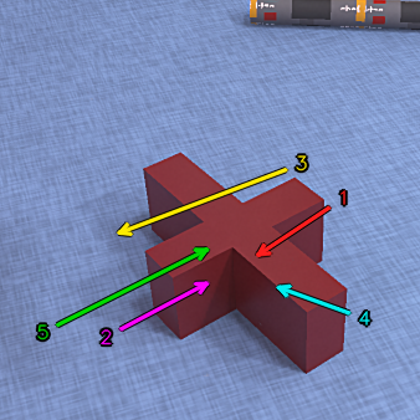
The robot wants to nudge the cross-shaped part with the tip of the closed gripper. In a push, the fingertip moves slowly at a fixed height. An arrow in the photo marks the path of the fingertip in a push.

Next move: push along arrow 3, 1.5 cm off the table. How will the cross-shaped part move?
It slides, and turns counterclockwise by about 40° (seen from above).
